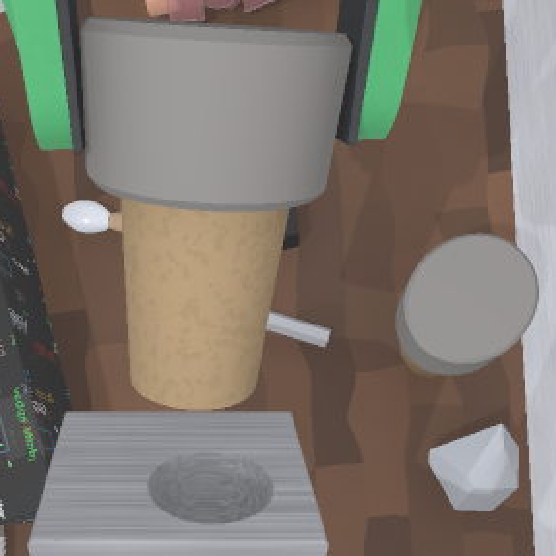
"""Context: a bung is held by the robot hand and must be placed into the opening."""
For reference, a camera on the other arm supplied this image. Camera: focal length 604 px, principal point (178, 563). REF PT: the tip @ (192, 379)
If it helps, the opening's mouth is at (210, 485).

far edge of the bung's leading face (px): (194, 353)
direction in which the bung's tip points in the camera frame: [-0.05, 0.74, 0.68]
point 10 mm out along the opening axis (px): (212, 437)
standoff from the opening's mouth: 20.1 mm
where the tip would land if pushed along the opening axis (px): (191, 480)
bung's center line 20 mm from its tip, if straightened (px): (195, 247)
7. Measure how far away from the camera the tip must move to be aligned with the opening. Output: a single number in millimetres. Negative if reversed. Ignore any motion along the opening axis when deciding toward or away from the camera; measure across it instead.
-1.4
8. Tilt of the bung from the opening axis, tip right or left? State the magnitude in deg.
3° left
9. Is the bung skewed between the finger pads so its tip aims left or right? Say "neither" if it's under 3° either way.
left
